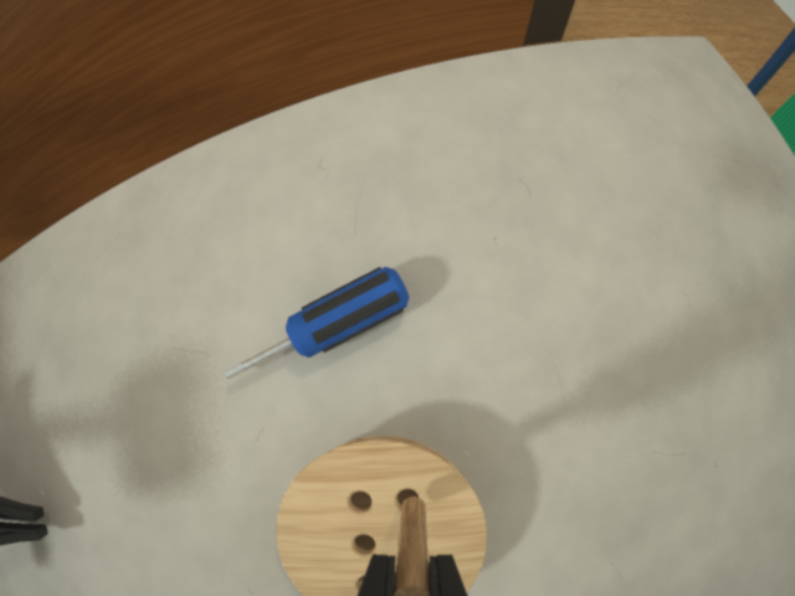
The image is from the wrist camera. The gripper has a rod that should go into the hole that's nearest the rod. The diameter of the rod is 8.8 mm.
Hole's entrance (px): (408, 500)
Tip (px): (413, 507)
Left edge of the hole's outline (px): (396, 499)
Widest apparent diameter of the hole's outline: 23 px
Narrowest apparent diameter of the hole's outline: 22 px
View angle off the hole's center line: 13 degrees
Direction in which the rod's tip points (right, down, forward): [0.04, 0.10, 0.99]
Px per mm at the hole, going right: 2.6
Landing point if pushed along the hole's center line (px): (413, 502)
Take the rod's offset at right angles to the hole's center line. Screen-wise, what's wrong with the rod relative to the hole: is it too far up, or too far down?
It's too far down on the screen.
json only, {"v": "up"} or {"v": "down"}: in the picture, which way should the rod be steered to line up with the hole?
{"v": "up"}
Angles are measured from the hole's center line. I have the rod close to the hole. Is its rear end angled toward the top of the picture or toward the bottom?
Bottom
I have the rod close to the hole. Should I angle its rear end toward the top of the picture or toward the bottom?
Top
